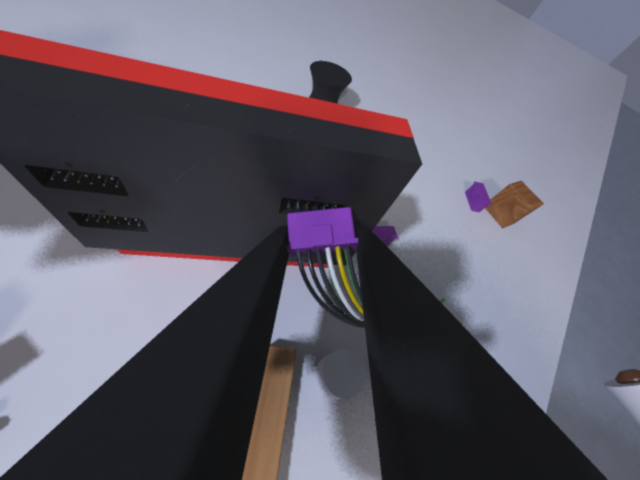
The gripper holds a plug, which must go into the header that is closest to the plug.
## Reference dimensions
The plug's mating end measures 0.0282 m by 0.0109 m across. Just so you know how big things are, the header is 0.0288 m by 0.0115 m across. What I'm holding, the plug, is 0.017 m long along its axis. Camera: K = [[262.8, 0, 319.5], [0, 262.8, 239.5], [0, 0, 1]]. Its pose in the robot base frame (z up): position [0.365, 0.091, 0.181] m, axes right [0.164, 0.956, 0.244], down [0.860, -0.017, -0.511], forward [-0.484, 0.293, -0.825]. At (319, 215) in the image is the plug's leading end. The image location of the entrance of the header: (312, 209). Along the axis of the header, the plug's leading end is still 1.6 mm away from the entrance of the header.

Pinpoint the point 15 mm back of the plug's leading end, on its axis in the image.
(322, 246)

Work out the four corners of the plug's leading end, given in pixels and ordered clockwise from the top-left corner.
(286, 213), (351, 206), (349, 217), (290, 223)

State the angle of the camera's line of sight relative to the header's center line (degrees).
52°

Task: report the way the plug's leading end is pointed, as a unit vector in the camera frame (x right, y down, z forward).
[-0.09, -0.93, 0.35]

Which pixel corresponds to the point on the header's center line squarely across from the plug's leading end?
(312, 212)

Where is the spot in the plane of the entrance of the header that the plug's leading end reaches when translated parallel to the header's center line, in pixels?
(319, 212)

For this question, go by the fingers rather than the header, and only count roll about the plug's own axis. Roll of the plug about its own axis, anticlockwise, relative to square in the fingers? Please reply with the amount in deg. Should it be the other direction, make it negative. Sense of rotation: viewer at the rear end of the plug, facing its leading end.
-1

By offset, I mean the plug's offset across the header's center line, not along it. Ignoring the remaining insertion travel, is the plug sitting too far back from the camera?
Yes.

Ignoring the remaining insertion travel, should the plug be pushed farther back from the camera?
No.

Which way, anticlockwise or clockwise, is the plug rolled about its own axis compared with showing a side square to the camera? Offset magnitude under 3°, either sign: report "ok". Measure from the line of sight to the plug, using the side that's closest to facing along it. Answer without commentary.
ok

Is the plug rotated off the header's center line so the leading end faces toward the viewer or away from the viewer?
toward

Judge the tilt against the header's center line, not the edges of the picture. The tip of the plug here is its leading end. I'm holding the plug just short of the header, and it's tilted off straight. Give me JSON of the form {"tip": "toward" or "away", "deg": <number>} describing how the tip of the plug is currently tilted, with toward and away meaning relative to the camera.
{"tip": "toward", "deg": 11}

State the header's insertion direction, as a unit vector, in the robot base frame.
[-0.99, 0.12, 0.00]

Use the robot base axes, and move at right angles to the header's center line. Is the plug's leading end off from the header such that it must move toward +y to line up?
no

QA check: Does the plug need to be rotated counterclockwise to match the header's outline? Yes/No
No

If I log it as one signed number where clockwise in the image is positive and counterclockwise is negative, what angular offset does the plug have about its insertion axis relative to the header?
-17°

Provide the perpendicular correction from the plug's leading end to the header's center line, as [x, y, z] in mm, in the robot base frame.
[-0.5, -3.6, 1.6]

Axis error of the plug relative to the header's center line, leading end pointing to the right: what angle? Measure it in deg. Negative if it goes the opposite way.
-3
